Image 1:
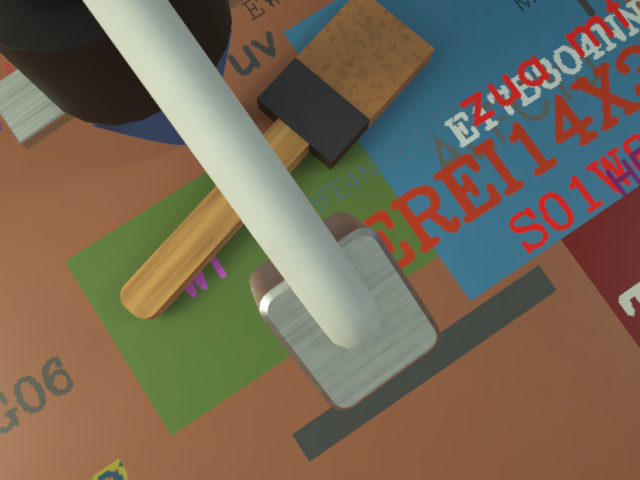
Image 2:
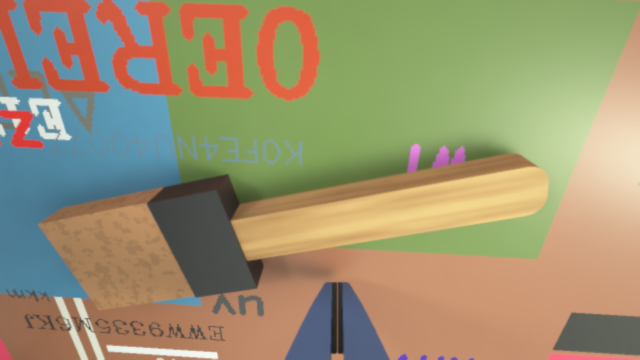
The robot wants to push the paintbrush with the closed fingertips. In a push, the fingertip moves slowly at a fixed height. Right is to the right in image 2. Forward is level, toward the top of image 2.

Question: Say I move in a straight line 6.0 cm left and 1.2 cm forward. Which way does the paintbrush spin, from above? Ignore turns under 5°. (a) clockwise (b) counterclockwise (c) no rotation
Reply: a
